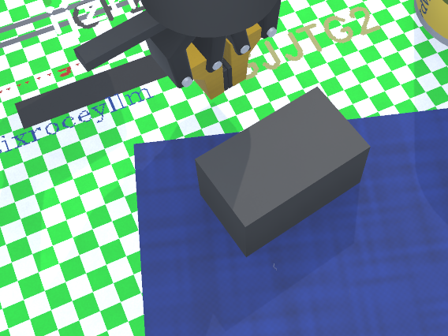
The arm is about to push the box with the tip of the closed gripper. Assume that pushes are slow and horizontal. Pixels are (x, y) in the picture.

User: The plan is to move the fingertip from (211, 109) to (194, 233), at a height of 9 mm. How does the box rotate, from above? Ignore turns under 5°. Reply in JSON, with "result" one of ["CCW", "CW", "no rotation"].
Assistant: {"result": "CCW"}
